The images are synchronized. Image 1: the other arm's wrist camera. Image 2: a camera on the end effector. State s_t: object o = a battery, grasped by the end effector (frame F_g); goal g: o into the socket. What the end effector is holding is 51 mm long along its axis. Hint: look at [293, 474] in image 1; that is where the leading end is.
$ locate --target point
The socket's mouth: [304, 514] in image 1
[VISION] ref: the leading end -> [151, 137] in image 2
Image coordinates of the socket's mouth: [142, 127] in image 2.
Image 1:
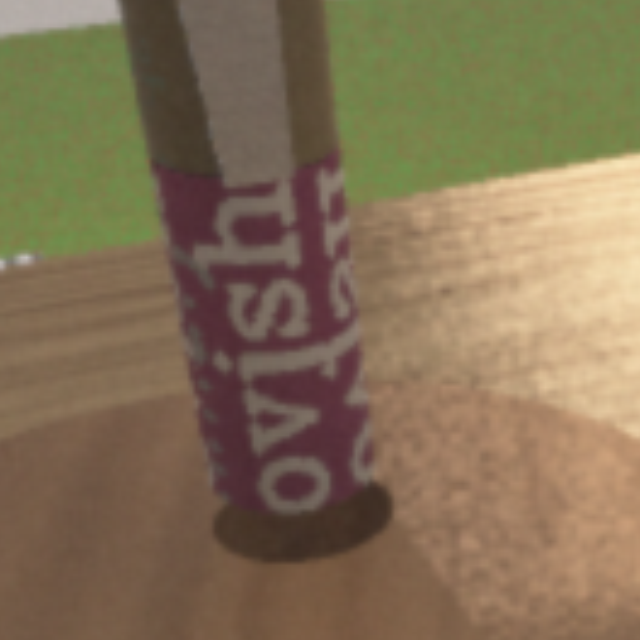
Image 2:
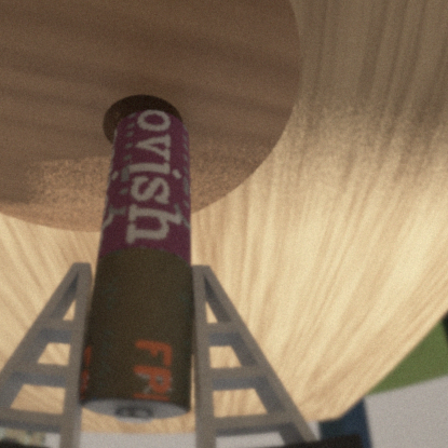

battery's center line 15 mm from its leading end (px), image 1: [269, 316]
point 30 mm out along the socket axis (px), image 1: [240, 178]
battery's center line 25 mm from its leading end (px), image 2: [145, 249]
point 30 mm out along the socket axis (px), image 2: [137, 257]
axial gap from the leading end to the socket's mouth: 3.2 mm
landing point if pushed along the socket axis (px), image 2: [151, 126]
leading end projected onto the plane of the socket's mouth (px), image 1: [299, 505]
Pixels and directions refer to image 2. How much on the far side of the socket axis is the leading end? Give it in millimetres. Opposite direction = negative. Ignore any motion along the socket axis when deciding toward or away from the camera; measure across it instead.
-0.2
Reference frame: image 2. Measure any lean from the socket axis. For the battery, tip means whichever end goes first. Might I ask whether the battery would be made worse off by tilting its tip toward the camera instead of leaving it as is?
Yes
